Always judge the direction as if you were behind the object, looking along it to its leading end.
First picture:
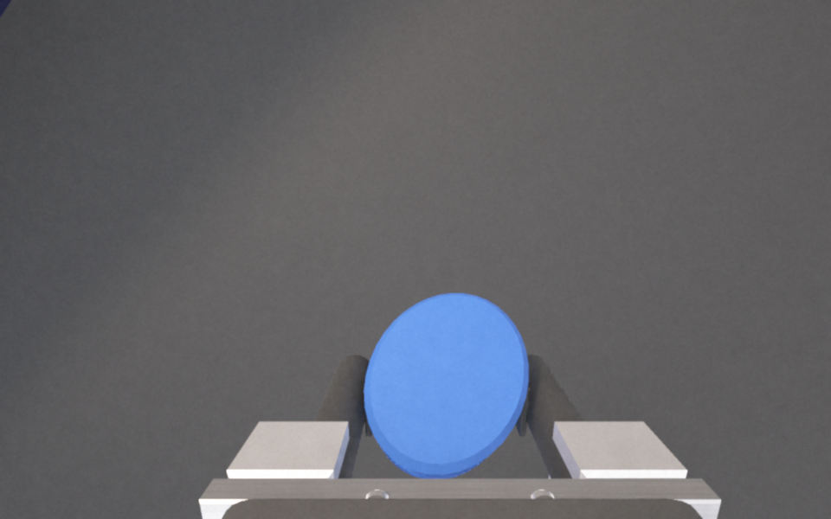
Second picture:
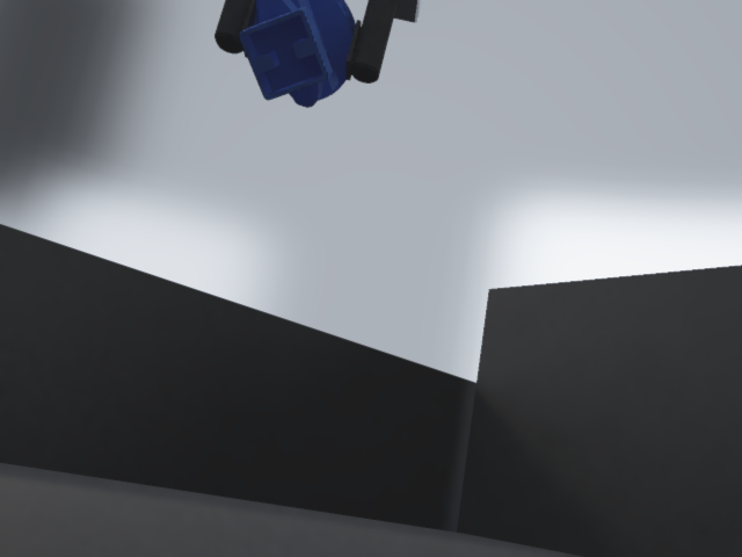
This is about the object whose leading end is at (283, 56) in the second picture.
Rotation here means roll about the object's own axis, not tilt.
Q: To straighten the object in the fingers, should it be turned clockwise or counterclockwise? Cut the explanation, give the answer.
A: counterclockwise
